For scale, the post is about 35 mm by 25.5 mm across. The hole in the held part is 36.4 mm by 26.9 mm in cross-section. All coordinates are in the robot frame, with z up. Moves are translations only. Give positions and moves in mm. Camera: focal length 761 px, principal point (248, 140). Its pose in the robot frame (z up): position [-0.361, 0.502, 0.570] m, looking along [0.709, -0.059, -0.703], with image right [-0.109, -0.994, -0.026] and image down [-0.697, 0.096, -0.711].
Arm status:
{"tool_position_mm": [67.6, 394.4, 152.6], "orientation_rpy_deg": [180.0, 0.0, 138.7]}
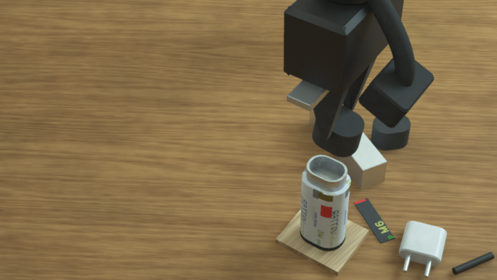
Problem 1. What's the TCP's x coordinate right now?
67.6 mm

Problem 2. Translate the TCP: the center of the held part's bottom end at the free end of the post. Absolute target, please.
[72.3, 398.7, 115.3]

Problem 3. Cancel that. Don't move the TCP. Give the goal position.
[67.6, 394.4, 152.6]
